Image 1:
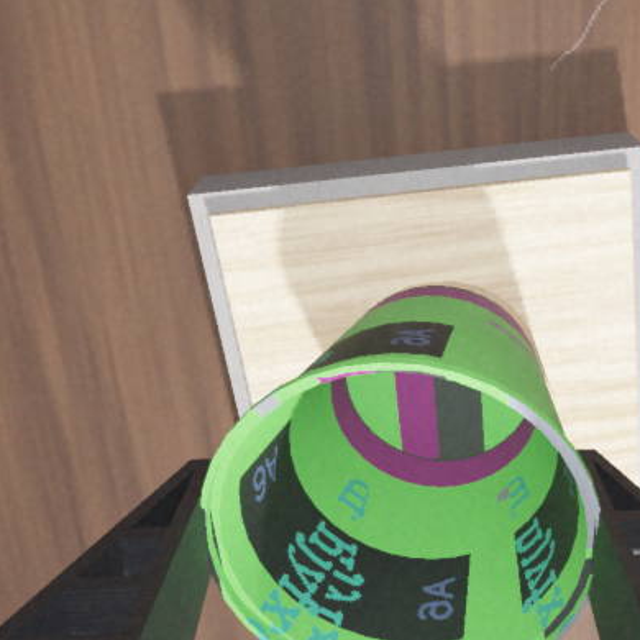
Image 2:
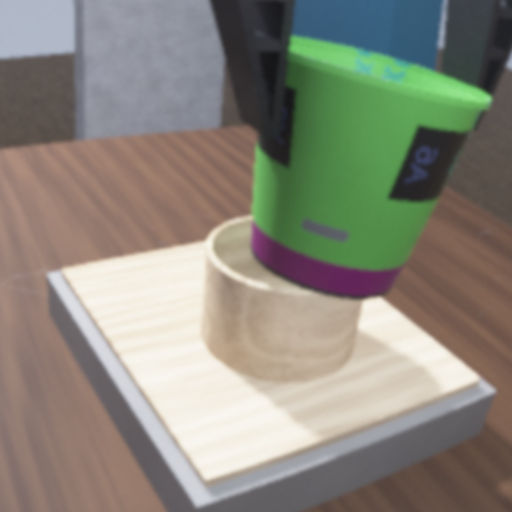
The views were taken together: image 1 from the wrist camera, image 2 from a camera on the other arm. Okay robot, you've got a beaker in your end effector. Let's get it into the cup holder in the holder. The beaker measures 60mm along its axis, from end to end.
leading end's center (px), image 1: (440, 377)
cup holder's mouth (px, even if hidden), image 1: (448, 432)
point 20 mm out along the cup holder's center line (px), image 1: (453, 479)
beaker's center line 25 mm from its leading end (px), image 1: (427, 433)
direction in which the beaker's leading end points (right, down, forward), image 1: [0.02, -0.40, 0.91]
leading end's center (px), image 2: (322, 263)
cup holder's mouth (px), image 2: (289, 250)
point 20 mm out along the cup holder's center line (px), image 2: (296, 191)
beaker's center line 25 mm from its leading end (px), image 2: (344, 184)
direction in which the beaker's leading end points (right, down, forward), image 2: [-0.15, 0.87, 0.47]
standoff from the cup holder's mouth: 3.8 mm
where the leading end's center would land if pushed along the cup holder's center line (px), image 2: (320, 274)
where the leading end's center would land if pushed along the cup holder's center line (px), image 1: (439, 369)

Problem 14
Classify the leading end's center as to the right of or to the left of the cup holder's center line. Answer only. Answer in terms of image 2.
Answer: right

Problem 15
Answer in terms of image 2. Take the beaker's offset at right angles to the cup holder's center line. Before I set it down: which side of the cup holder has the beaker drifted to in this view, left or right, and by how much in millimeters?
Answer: Right, 10.5 millimeters

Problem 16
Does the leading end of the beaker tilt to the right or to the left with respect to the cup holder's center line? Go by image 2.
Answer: left

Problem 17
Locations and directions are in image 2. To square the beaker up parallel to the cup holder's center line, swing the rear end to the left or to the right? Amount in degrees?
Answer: 7 degrees left

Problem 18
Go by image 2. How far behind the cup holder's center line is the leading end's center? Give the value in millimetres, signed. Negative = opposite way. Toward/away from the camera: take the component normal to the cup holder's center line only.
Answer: -12.8

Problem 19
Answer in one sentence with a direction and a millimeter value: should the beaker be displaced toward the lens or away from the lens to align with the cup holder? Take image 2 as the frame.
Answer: It should be displaced 12.8 mm away from the lens.

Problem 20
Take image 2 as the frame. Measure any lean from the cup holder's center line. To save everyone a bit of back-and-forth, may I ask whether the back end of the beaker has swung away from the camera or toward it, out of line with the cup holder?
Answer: Away

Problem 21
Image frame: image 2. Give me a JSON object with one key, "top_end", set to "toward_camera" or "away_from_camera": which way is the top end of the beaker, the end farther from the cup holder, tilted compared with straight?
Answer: {"top_end": "away_from_camera"}

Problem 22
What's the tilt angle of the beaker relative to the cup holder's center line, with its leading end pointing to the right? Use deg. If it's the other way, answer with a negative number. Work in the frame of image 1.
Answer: 9

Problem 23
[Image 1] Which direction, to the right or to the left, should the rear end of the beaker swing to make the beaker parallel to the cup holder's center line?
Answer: right
